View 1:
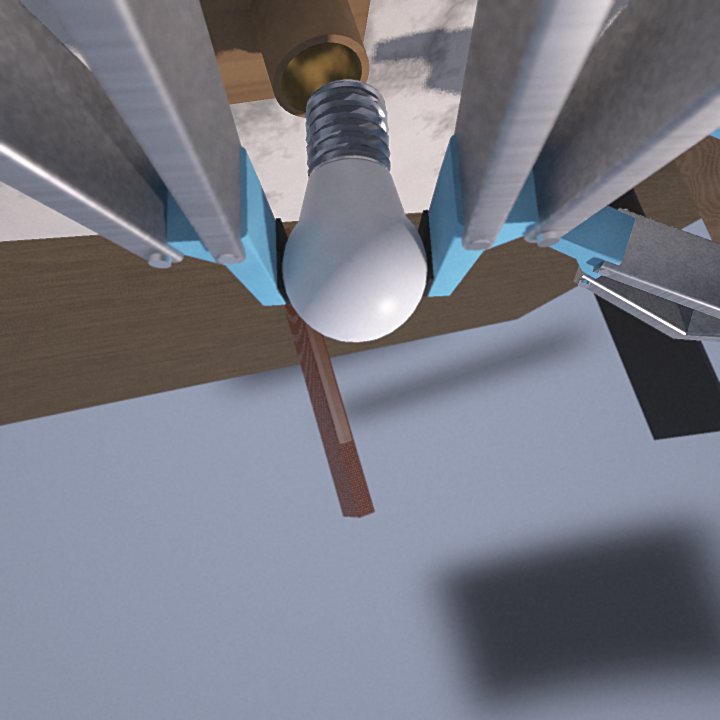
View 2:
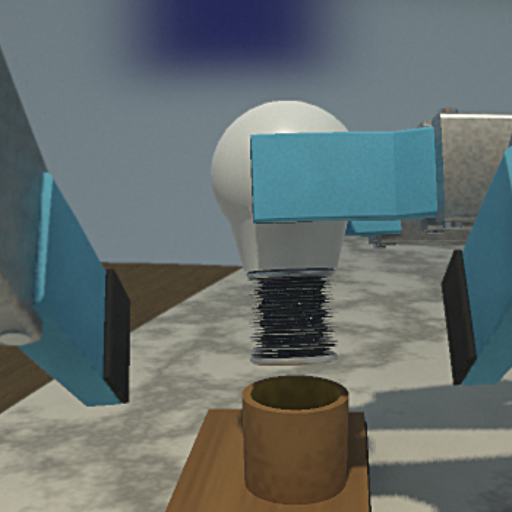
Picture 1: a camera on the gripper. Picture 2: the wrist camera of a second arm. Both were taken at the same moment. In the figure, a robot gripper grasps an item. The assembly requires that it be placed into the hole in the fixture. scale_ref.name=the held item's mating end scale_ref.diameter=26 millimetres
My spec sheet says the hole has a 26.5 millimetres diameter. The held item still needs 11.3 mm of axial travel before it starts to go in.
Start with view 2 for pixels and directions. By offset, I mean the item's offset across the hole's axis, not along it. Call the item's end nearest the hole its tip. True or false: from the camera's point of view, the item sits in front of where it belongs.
True
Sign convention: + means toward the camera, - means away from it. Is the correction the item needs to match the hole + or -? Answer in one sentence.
The correction is -.
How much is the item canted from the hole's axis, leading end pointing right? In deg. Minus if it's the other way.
2.2
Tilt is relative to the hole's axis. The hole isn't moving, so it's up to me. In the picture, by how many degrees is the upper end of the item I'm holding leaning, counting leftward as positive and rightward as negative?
2.2°
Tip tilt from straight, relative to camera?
13.5° toward the camera.
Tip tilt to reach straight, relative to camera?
13.5° away from the camera.
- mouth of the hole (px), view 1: (321, 80)
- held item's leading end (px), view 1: (345, 108)
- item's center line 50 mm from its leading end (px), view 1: (354, 259)
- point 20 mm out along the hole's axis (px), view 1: (339, 134)
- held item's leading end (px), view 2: (294, 361)
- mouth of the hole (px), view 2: (295, 393)
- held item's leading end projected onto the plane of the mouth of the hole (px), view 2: (294, 398)
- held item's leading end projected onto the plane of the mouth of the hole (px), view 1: (335, 78)
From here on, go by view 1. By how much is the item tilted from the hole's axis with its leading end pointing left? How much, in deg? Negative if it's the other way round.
-13.6
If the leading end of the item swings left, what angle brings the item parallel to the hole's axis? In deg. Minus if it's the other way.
13.6
